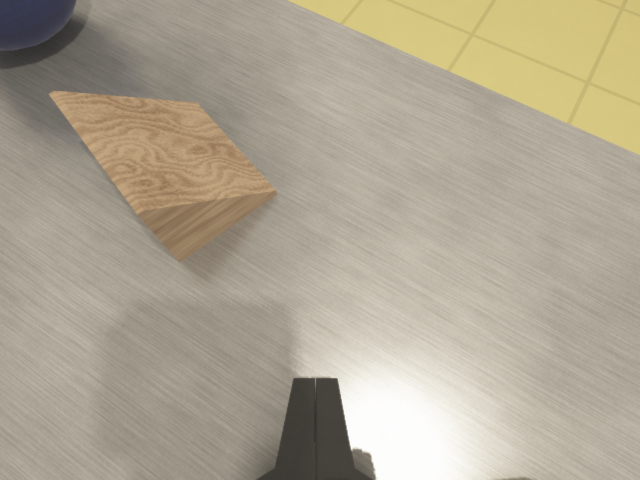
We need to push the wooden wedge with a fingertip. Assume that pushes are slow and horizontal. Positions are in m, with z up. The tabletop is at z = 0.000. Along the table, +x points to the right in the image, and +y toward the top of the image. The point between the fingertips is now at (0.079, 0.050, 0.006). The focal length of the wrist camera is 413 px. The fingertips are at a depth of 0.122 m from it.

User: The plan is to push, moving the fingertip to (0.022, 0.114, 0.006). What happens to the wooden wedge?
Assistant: It slides, and turns clockwise by about 25° (seen from above).

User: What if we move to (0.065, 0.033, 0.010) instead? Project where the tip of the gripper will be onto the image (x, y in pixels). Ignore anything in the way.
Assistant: (262, 458)

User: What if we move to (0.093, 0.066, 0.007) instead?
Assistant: (359, 336)

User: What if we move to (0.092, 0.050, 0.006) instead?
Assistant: (357, 394)
